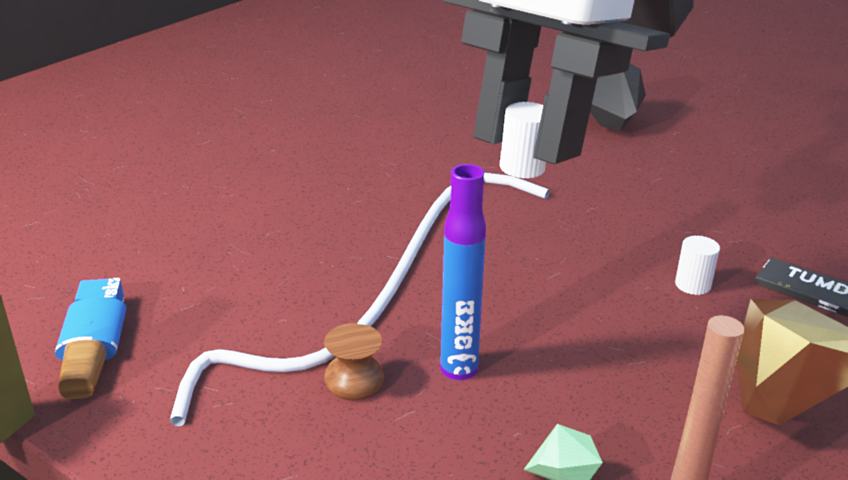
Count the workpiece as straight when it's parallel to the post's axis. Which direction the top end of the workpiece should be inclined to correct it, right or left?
It should be inclined to the left.
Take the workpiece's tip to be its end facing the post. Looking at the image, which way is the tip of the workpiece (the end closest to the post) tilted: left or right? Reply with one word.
left
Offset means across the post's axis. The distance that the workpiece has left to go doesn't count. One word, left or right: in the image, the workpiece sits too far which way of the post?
right
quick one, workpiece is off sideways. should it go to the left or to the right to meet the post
to the left
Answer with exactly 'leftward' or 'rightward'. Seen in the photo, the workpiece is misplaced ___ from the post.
rightward
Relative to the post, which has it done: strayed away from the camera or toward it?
away
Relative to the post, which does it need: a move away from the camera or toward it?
toward
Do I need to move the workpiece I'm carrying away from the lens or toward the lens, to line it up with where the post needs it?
I need to move it toward the lens.
